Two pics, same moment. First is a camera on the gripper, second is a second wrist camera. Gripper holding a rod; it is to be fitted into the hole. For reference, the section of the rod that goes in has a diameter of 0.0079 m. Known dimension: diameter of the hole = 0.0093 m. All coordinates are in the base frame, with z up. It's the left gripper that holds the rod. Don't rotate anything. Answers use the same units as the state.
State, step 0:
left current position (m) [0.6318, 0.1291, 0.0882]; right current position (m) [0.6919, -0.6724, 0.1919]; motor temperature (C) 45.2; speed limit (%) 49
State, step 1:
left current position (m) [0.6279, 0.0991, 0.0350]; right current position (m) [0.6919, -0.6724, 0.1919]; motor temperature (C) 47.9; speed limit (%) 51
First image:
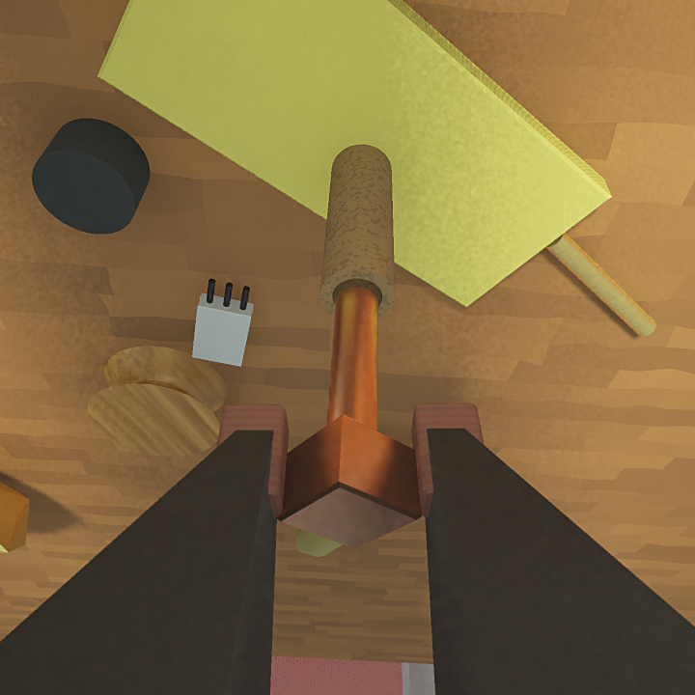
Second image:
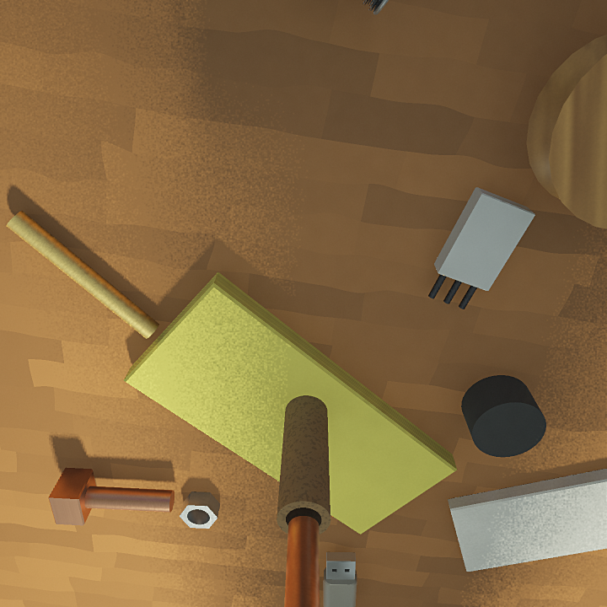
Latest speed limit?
51%

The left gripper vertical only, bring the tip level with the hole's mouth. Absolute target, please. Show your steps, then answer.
Now at [0.6279, 0.0991, 0.0350]
Move by [0.0000, 0.0000, -0.0017]
x: 0.6279 + 0.0000 = 0.6279
y: 0.0991 + 0.0000 = 0.0991
z: 0.0350 - 0.0017 = 0.0333
So: [0.6279, 0.0991, 0.0333]

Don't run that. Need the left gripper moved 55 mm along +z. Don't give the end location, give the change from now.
[0.0000, 0.0000, 0.0550]
